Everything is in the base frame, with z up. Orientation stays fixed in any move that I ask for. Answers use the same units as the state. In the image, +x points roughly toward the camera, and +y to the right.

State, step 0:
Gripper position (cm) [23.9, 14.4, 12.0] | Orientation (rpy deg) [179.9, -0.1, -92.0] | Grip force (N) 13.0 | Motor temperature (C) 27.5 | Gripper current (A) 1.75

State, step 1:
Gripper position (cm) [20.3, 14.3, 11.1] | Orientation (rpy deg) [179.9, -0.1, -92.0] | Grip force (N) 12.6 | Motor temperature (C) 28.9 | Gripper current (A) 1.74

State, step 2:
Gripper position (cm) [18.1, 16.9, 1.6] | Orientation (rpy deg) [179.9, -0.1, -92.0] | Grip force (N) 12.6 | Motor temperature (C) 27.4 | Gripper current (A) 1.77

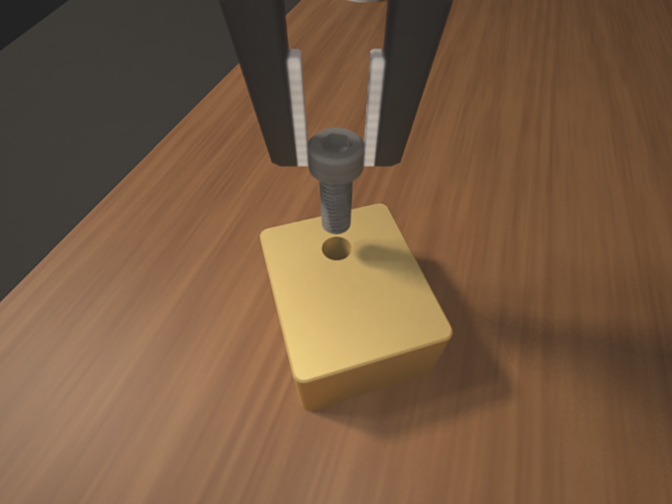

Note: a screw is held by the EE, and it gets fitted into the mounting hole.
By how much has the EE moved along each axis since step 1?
[-2.2, 2.6, -9.5]
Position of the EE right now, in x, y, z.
[18.1, 16.9, 1.6]
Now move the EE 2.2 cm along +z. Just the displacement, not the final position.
[0.0, 0.0, 2.2]
